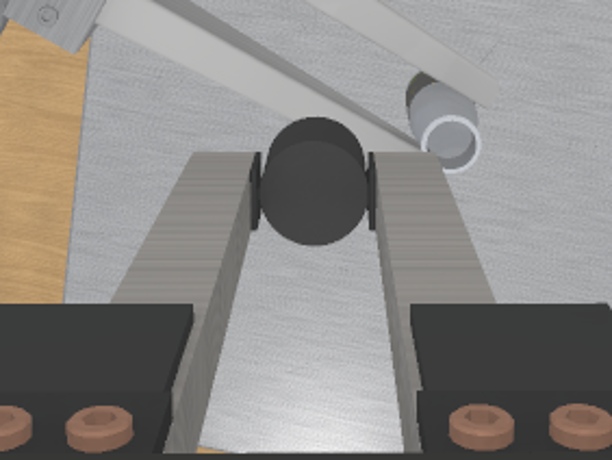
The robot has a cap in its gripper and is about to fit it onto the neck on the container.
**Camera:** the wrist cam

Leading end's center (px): [315, 164]
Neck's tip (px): [451, 145]
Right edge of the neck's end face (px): [481, 145]
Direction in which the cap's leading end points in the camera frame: [-0.02, -0.25, 0.97]
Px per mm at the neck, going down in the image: 4.6
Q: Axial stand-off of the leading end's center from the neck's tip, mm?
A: Can't tell exactly when looking along the axis: roughly 16 to 40 mm. A side view would settle it.
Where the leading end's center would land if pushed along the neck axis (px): [321, 139]
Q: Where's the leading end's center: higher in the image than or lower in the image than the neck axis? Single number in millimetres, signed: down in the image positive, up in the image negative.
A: -1.1
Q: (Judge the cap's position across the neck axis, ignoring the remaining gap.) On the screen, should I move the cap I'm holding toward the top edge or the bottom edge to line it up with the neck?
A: bottom
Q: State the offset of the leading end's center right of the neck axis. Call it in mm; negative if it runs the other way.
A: -27.6
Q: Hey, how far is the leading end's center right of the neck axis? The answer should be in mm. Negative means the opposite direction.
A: -27.6
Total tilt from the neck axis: 2 degrees
